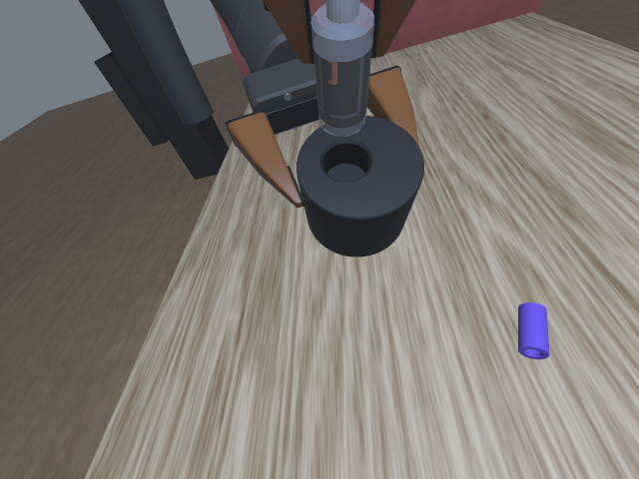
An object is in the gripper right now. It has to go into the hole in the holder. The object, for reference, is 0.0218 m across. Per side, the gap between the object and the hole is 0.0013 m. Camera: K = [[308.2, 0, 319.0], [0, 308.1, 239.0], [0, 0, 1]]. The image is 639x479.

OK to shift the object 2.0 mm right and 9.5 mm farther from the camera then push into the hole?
No. That move goes the wrong way. Shift the object 2.0 mm right and 9.5 mm closer to the camera. Then guide it straight in.
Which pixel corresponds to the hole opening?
[346, 160]
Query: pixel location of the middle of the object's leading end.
[342, 121]
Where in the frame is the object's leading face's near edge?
[342, 136]
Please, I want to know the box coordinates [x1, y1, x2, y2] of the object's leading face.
[323, 108, 361, 136]
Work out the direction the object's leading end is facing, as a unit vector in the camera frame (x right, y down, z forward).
[0.07, 0.42, 0.91]
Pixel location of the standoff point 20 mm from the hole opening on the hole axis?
[346, 132]
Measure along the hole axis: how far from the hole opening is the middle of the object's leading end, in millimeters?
16.8 mm
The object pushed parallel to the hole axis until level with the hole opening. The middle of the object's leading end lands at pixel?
[342, 145]
